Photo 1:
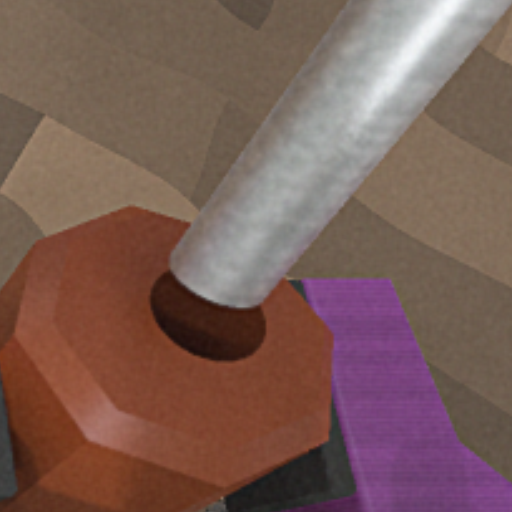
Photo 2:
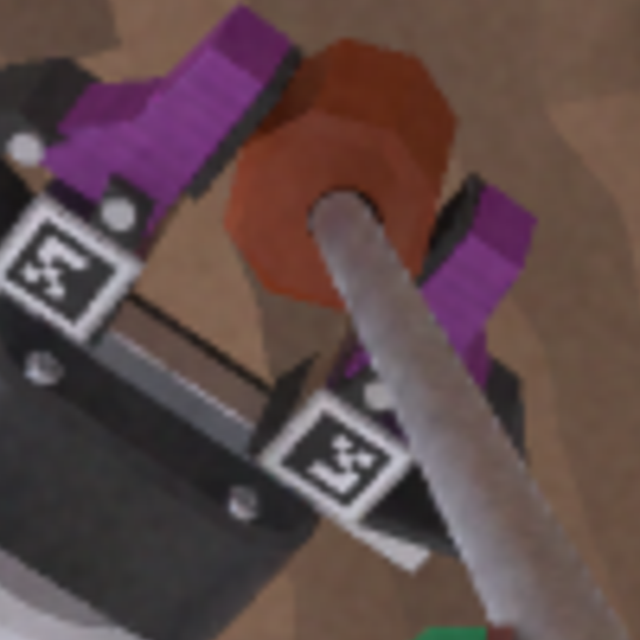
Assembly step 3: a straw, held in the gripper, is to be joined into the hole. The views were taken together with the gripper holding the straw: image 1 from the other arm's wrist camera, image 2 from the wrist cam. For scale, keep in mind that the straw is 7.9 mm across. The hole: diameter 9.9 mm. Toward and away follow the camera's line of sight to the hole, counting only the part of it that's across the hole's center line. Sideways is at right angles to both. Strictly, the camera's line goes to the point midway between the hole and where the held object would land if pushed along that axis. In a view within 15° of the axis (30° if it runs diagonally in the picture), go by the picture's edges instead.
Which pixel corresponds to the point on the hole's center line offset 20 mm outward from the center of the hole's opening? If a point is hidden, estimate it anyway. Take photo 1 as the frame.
(379,163)

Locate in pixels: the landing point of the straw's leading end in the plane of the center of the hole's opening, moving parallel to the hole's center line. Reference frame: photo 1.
(191,299)

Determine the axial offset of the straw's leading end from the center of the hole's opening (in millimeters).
3.8 mm

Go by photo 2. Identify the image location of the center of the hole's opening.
(345,222)

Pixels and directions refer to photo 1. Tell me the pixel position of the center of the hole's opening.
(207,312)

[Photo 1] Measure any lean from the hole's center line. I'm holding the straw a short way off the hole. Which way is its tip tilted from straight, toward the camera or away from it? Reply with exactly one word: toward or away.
toward

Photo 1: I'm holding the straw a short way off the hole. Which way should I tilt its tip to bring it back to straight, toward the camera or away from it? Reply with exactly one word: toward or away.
away

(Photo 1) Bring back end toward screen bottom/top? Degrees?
Toward screen bottom, 9°

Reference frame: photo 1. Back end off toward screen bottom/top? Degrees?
Toward screen top, 9°

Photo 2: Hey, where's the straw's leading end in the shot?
(341,221)

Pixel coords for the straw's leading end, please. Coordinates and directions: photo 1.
(216,276)

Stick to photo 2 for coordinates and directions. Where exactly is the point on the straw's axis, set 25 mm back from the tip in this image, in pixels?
(365,266)

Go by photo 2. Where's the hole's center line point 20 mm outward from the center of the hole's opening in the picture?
(324,284)

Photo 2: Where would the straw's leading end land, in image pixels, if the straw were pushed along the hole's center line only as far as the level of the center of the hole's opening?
(344,210)

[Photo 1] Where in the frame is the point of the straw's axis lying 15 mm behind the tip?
(334,121)

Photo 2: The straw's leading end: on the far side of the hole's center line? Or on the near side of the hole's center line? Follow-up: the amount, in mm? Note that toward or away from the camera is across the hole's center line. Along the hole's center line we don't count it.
near side, 1.6 mm

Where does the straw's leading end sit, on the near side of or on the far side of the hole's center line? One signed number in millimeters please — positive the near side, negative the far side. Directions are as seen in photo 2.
1.6
